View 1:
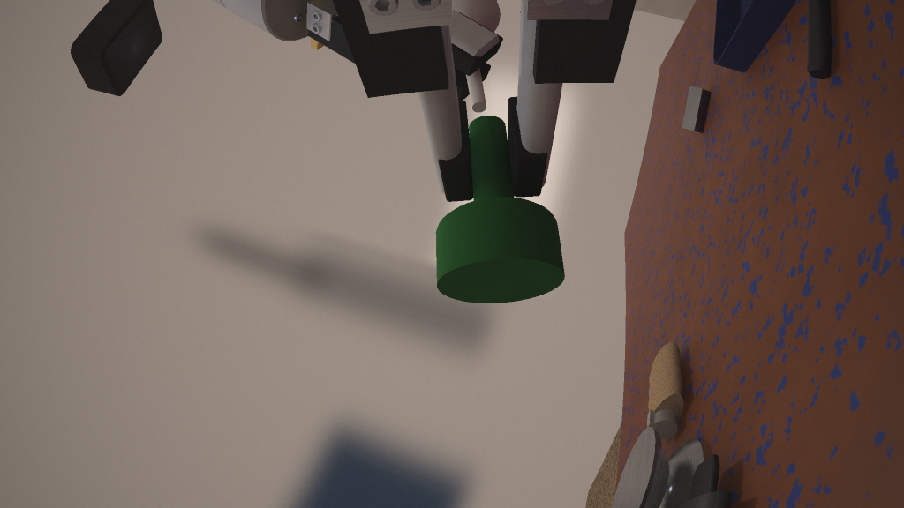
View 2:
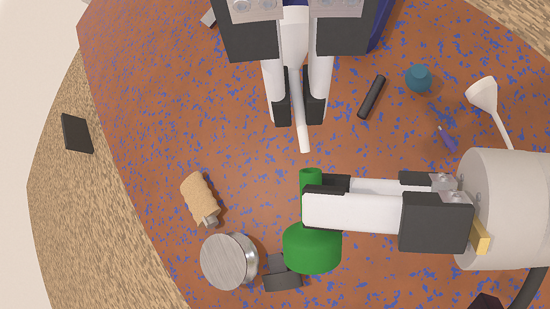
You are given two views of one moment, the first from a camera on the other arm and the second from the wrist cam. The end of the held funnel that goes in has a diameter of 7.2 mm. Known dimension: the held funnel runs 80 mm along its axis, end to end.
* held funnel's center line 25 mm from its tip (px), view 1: (472, 69)
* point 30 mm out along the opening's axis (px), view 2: (307, 120)
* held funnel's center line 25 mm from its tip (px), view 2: (299, 109)
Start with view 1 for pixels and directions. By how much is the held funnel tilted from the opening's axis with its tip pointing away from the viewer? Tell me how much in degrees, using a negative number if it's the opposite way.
-4
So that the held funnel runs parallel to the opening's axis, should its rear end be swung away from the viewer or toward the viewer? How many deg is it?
toward, 4°
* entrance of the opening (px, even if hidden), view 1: (487, 126)
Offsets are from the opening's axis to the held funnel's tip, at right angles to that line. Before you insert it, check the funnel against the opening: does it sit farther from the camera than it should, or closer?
Farther
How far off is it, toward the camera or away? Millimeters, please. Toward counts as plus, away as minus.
-1.7 mm
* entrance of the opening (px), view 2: (310, 170)
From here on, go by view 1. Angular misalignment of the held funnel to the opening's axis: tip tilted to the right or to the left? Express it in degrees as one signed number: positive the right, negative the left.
3
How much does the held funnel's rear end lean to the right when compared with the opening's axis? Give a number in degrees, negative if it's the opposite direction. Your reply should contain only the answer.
-3
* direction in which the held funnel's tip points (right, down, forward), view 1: [0.08, 0.88, -0.46]
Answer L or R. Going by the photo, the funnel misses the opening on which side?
L
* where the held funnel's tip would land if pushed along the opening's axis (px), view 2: (306, 171)
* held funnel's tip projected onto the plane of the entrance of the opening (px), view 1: (481, 130)
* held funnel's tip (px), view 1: (479, 107)
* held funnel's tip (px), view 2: (305, 151)
